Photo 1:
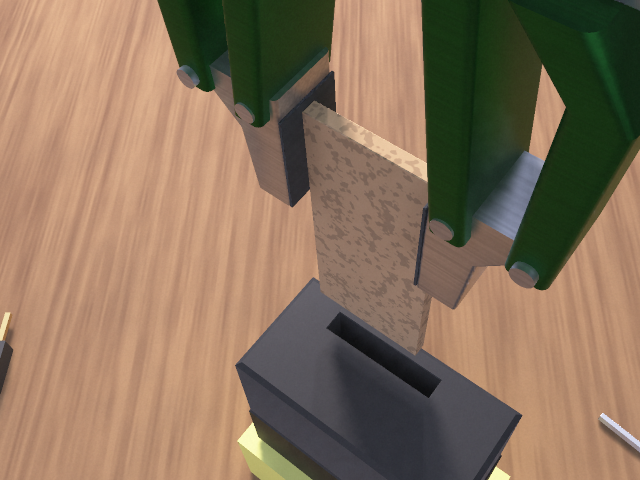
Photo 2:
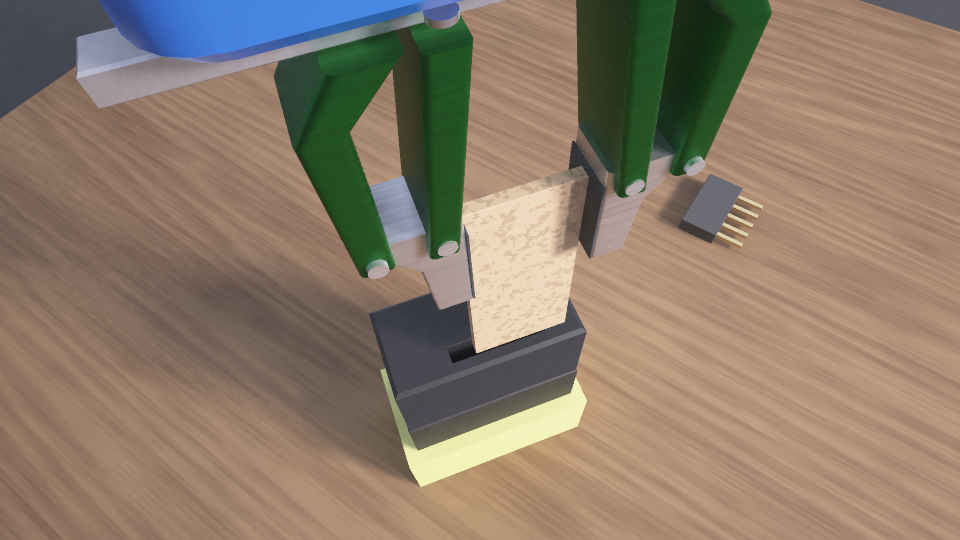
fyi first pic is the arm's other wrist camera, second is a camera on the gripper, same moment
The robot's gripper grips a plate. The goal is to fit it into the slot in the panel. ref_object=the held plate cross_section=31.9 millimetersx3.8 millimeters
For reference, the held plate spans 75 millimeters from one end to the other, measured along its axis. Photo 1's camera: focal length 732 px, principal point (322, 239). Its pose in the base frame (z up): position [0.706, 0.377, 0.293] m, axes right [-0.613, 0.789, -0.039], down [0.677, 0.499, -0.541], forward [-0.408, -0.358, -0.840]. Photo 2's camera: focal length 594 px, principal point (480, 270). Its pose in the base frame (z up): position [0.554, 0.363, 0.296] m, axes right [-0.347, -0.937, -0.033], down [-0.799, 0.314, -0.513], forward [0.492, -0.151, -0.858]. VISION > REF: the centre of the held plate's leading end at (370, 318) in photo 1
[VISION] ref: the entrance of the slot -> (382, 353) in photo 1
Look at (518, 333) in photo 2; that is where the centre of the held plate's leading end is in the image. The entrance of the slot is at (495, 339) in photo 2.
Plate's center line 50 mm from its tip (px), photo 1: (373, 217)
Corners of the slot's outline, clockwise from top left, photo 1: (340, 312), (441, 380), (428, 397), (327, 328)
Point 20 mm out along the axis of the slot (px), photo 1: (385, 321)
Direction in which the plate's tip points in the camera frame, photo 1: [0.05, 0.53, 0.85]
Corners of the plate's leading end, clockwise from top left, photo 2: (472, 343), (560, 313), (564, 322), (476, 353)
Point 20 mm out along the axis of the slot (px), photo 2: (494, 313)
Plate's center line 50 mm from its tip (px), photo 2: (520, 251)
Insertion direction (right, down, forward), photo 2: [0.03, 0.51, 0.86]
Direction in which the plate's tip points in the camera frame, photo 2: [0.05, 0.53, 0.85]
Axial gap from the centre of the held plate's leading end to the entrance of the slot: 7.3 mm
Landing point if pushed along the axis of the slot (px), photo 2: (518, 341)
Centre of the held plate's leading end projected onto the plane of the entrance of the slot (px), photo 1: (370, 329)
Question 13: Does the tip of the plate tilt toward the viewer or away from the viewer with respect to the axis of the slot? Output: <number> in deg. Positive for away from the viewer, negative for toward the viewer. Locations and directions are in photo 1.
1
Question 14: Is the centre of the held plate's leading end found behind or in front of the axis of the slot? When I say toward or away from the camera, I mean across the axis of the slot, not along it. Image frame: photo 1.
Behind
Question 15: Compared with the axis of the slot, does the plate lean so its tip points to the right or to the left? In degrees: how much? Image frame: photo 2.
Right, 1°
